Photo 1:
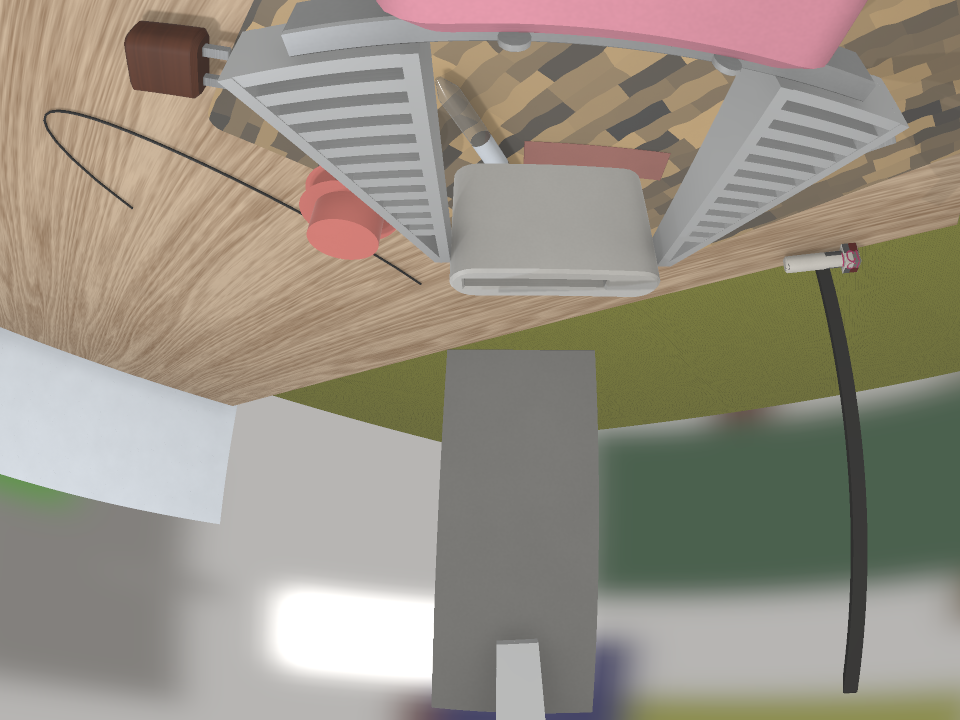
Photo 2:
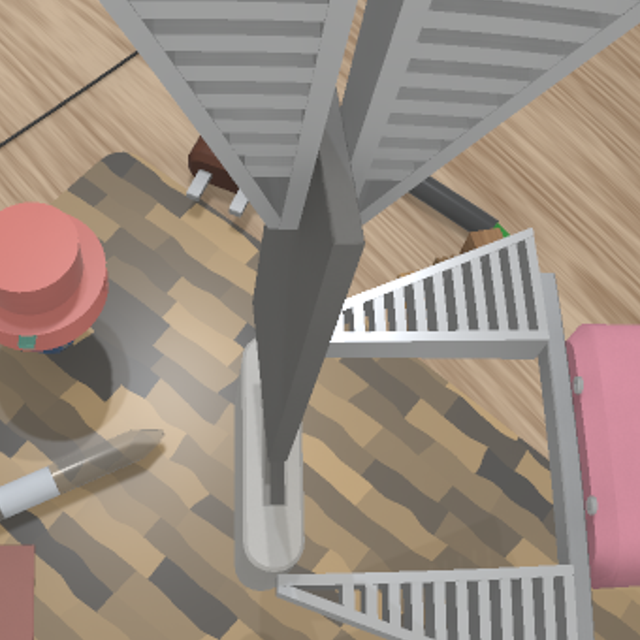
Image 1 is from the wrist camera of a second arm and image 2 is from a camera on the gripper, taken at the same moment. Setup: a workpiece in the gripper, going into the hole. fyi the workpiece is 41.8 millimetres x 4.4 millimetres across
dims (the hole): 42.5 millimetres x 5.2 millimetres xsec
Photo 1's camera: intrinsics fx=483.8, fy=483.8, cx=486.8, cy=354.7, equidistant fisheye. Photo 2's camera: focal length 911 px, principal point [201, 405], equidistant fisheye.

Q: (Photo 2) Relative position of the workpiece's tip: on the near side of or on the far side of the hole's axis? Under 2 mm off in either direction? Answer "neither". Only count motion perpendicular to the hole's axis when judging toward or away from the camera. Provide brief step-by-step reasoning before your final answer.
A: Photo 2: tip at [269, 379], hole at [273, 423]
Photo 1: tip at [521, 352], hole at [536, 284]
Let g be the gap along the axis, d the offset away from photo 2's camera, and s the offset to the right in photo 2
s ≈ -4.3 mm
In photo 2 it looks 9.9 mm out along the axis: 0.31 g + 0.95 d + 0.03 s = 9.9
In photo 1 it looks 19.1 mm out along the axis: 0.88 g - 0.19 d - 0.44 s = 19.1
Solving: g = 20.4 mm, d = 3.9 mm
=> Far side
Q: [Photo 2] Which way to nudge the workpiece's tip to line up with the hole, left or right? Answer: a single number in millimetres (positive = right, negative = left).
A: +4.3
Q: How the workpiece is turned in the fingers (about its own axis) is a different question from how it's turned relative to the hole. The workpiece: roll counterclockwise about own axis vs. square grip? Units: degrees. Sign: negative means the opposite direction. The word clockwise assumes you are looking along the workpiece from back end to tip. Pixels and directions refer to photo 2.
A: +3
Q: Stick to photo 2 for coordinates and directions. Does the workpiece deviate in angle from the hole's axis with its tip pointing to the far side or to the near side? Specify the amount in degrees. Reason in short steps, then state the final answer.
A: If it were straight, the workpiece would be seen about 21° from end-on
It's seen about 23° from end-on
Its back end leans 23 - 21 = 2° to the far side, so its tip points to the near side
=> Near side, 2 deg
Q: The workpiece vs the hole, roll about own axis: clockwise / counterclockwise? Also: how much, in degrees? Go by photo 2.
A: Counterclockwise, 4 deg
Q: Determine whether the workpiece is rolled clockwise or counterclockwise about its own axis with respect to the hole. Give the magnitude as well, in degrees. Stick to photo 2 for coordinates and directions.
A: Counterclockwise, 4 deg
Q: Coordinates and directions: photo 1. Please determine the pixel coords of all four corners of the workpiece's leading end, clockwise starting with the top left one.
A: [447, 349], [594, 349], [592, 355], [449, 354]
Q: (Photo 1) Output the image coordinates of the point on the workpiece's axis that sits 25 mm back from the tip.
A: [519, 439]
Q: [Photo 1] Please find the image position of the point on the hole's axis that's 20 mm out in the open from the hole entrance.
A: [539, 347]
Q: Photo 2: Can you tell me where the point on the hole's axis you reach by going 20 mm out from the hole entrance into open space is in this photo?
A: [281, 399]
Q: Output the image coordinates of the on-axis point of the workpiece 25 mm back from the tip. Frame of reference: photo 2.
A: [279, 335]
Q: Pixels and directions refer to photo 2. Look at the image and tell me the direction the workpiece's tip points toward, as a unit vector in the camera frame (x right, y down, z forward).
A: [-0.02, 0.35, 0.94]
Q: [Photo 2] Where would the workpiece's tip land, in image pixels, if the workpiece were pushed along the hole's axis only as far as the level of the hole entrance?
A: [262, 405]
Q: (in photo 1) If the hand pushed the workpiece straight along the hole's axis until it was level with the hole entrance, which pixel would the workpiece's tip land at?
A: [519, 288]
